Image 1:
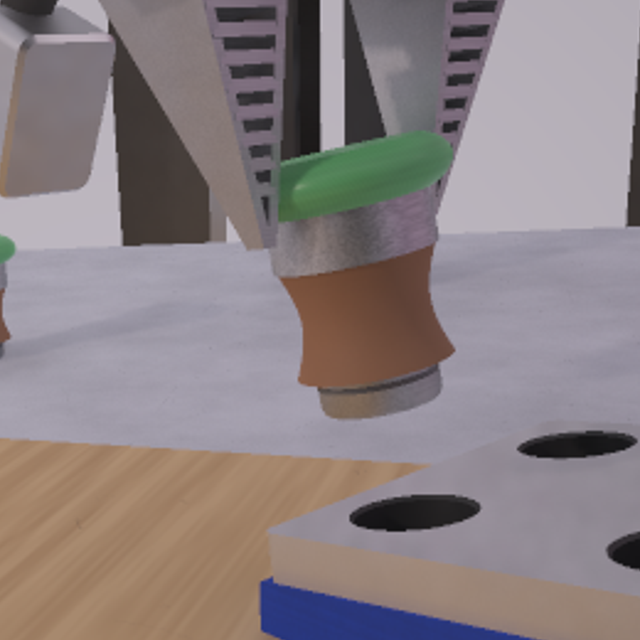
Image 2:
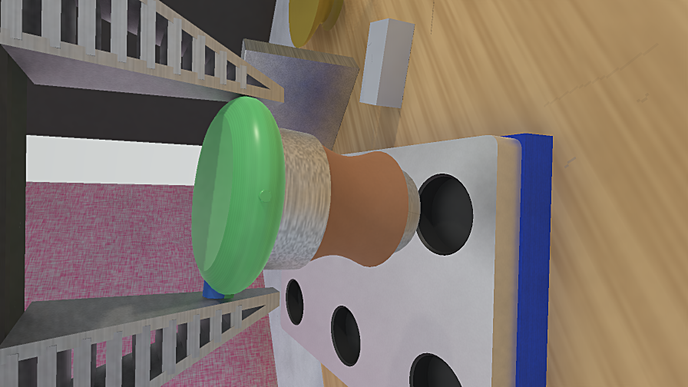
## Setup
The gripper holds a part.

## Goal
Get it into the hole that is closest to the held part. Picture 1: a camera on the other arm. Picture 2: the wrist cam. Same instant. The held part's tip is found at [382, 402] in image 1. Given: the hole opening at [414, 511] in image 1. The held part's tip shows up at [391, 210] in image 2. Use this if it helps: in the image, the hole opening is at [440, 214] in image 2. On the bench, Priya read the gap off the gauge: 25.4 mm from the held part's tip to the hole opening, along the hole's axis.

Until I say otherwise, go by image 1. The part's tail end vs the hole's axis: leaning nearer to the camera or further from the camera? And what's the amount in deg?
3° nearer
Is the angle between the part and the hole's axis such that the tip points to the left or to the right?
right
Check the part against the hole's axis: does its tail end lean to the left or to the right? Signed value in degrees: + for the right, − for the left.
-5
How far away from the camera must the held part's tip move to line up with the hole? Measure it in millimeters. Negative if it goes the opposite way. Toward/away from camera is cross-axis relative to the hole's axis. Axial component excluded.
-1.5
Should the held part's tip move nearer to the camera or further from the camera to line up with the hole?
nearer
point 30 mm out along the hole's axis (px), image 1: [401, 380]
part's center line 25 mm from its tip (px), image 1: [361, 291]
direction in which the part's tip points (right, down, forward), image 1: [0.23, 0.94, 0.26]
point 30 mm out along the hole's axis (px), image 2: [370, 215]
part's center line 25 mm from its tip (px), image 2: [321, 203]
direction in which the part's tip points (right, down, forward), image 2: [0.84, 0.10, 0.54]
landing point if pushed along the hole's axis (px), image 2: [449, 209]
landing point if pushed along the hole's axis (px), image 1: [393, 511]
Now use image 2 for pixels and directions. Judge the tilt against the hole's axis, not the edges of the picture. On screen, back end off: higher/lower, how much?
Higher, 5°
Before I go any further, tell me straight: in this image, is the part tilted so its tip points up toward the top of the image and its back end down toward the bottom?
No
